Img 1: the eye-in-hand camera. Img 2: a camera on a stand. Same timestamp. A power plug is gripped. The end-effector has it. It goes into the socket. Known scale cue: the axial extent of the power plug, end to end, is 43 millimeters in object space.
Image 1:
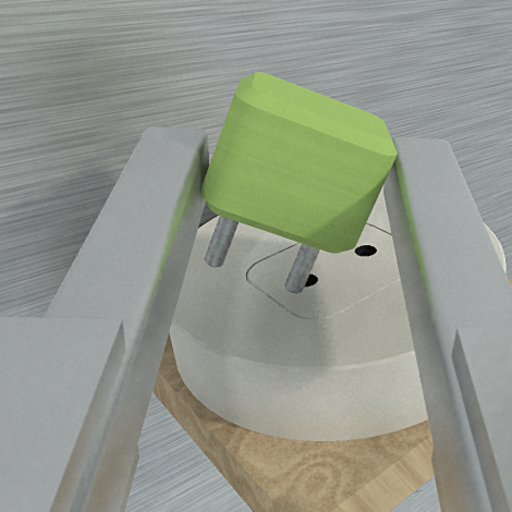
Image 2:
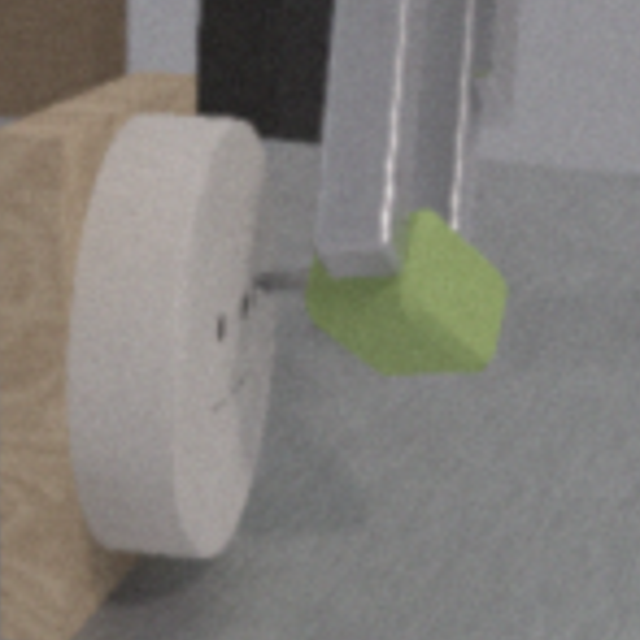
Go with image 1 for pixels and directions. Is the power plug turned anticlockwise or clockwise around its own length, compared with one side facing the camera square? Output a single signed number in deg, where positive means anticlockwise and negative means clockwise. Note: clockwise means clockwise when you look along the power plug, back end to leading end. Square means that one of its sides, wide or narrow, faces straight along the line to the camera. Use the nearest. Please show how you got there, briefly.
Across its leading end, its midline runs from [203, 260] to [301, 291]
Square to the camera, that would run from [205, 257] to [301, 294]
So it's rolled about 6° anticlockwise
Answer: +6

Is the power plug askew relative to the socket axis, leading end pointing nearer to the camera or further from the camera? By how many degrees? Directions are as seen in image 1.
Nearer, 2 degrees

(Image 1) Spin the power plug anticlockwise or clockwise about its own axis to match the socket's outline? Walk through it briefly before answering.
Across its leading end, its midline runs from [203, 260] to [301, 291]
Matched to the socket, that would run from [209, 279] to [292, 274]
So it's rolled about 37° clockwise
Answer: Anticlockwise

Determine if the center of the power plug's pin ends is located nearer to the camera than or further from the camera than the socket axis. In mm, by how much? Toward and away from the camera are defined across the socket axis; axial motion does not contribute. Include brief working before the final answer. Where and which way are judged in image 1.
Image 1: leading end at [253, 276], socket at [336, 265]
Image 2: leading end at [289, 302], socket at [232, 316]
Let g be the gap along the axis, d the offset away from image 1's camera, and s the offset to the right in image 1
s ≈ -19.9 mm
In image 1 it looks -0.9 mm out along the axis: 0.85 g + 0.53 d + 0.04 s = -0.9
In image 2 it looks -3.8 mm across the axis (down is positive): 0.95 d - 0.32 s = -3.8
Solving: g = 6.6 mm, d = -10.7 mm
Answer: Nearer, 10.7 mm

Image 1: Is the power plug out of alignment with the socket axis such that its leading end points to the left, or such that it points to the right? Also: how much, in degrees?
Left, 26 degrees

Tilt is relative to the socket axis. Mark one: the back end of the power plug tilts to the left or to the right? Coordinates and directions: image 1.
right

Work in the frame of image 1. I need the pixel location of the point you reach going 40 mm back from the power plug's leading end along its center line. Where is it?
[317, 115]

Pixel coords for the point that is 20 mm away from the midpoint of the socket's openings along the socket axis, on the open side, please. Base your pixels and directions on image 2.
[332, 324]

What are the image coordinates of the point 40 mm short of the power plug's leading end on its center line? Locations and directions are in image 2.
[452, 293]

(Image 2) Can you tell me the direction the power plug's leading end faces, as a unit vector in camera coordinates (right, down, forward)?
[-0.83, -0.01, 0.56]

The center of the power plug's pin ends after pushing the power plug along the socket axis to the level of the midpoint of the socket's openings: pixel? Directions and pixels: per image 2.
[258, 299]

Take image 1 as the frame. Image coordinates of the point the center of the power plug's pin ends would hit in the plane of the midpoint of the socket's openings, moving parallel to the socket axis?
[256, 299]
